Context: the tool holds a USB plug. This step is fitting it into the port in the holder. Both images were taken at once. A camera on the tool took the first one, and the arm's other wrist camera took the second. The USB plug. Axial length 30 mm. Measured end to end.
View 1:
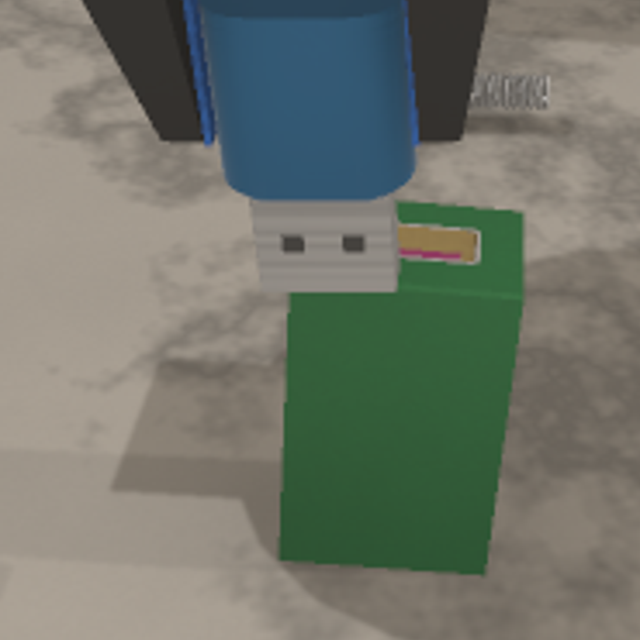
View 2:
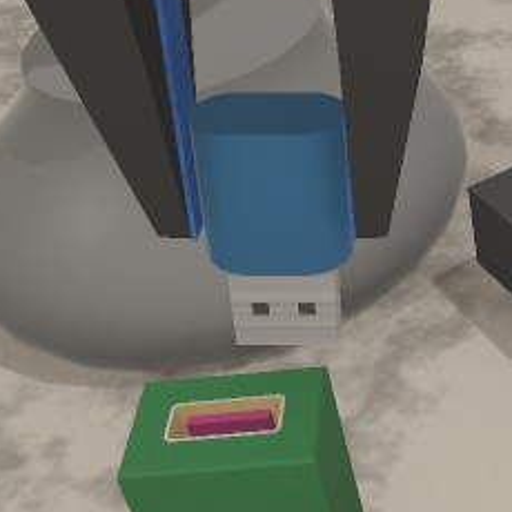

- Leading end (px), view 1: (331, 278)
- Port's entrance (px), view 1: (412, 241)
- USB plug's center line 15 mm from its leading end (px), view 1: (318, 142)
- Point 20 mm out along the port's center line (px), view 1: (428, 63)
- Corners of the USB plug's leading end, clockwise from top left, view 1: (269, 261), (400, 261), (396, 294), (261, 294)
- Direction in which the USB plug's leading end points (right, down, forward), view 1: [0.00, 0.85, 0.53]
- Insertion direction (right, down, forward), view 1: [-0.11, 0.87, 0.48]
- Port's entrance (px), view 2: (225, 418)
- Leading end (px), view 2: (290, 334)
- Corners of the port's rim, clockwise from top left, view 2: (175, 406), (282, 396), (277, 430), (166, 439)
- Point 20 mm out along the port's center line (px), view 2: (180, 283)
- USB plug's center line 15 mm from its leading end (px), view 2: (279, 230)
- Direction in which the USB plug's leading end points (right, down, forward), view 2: [0.00, 0.85, 0.53]
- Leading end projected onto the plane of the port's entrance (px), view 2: (294, 349)
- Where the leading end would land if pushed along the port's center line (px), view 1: (330, 300)

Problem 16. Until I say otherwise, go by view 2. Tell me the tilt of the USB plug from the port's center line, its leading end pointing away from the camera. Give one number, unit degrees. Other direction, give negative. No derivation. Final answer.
-0.7

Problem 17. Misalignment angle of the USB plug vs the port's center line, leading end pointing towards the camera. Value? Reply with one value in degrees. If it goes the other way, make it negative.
0.7

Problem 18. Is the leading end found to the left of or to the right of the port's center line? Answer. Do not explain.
Right

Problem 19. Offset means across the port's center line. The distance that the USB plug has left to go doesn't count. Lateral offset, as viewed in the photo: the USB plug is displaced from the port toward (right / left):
Right

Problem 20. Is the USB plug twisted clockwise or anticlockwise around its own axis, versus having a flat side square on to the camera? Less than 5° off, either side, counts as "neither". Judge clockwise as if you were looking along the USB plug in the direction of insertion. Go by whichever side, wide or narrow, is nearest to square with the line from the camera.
Clockwise

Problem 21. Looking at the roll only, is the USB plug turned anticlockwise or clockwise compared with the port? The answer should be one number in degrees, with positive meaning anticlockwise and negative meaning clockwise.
-0.4

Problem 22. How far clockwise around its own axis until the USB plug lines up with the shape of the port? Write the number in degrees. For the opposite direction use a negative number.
-0.4

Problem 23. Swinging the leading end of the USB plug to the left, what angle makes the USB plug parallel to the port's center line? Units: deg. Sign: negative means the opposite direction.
-7.2

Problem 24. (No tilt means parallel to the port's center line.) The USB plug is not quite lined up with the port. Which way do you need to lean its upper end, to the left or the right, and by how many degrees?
To the left, 7.2°

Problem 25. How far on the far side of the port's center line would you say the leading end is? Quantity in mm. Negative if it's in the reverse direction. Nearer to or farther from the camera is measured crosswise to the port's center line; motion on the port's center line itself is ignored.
7.3

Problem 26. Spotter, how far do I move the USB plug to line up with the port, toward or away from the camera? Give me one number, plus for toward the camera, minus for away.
+7.3 mm

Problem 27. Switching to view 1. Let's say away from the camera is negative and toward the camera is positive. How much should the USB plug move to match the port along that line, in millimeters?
-9.7 mm

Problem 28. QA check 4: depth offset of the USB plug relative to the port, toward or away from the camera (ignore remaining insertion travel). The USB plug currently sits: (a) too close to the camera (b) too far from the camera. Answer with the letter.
a

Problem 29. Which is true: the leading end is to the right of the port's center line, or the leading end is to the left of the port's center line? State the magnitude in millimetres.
Left, 7.3 mm
